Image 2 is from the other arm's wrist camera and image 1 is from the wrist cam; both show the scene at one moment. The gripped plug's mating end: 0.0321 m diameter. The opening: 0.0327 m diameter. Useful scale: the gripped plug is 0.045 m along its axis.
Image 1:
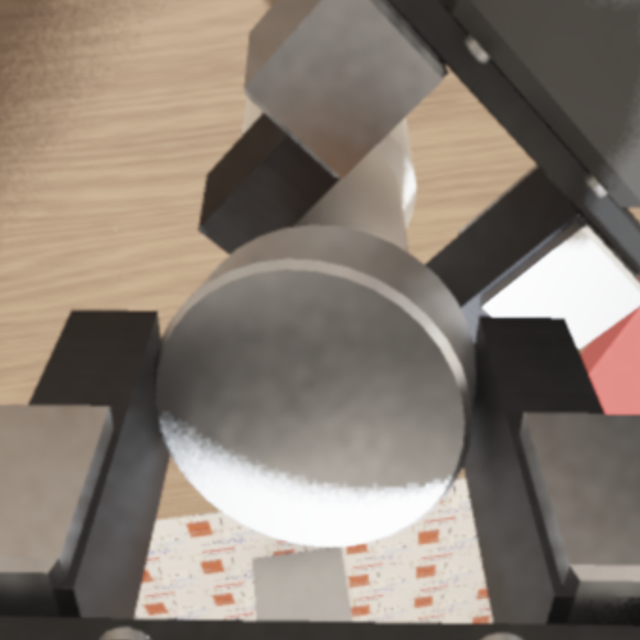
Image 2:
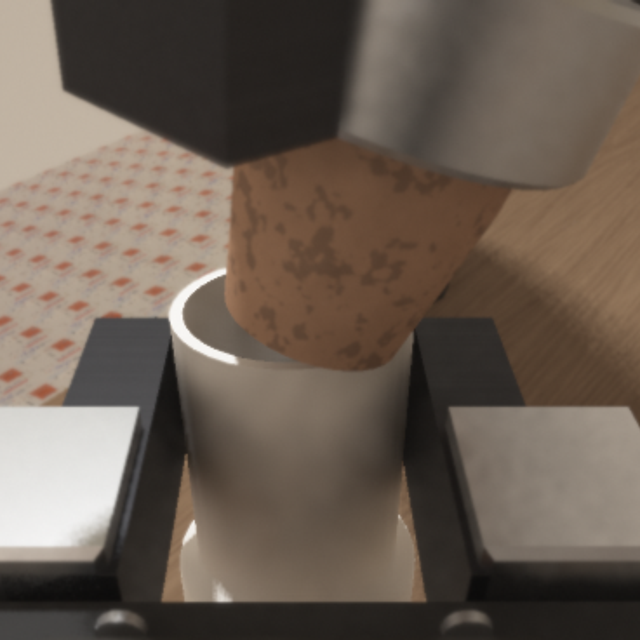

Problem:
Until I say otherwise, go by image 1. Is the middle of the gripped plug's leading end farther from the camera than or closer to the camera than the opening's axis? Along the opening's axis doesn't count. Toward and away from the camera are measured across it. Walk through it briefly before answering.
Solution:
Image 1: leading end at (358, 298), opening at (324, 328)
Image 2: leading end at (312, 316), opening at (292, 306)
Let g be the gap along the axis, d the offset away from image 1's camera, and s the offset to the right in image 1
s ≈ 6.5 mm
In image 1 it looks -5.5 mm out along the axis: 0.62 g + 0.78 d - 0.03 s = -5.5
In image 2 it looks -1.4 mm out along the axis: 0.9 g + 0.31 d - 0.32 s = -1.4
Solving: g = 4.3 mm, d = -10.2 mm
So: closer
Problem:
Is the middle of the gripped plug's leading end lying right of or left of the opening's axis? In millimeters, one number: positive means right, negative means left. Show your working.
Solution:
Leading end at (358, 298), opening at (324, 328)
Gap along the axis ≈ 4.4 mm
Pushed straight in, it lands at (357, 284)
Its miss has a component of 34.2 px right
Scale that way ≈ 5.24 px/mm
Offset = 34.2 / 5.24 = 6.5 mm
So: 6.5
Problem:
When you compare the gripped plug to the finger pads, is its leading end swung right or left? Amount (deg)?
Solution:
right, 11 degrees
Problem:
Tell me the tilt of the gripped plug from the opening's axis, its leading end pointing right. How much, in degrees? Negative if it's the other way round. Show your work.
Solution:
Leading end at (358, 298)
30 mm back along its center line: (326, 371)
If it were straight, that would be at (363, 413)
The difference has a component of 36.6 px left
At about 6.49 px/mm, that's 36.6 / 6.49 = 5.6 mm
Its rear end leans asin(5.6 / 30) = 11° that way, so its leading end points right
So: 11
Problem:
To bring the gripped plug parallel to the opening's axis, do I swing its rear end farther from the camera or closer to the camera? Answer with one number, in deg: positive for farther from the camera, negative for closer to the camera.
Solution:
15
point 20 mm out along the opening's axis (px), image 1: (324, 398)
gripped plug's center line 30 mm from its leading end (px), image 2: (397, 87)
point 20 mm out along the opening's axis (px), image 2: (289, 171)
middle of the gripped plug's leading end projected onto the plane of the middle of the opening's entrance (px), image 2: (313, 345)
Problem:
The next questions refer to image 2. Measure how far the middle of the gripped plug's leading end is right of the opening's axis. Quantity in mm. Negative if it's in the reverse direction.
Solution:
2.9
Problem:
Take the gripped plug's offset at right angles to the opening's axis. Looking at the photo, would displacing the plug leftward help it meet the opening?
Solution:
Yes
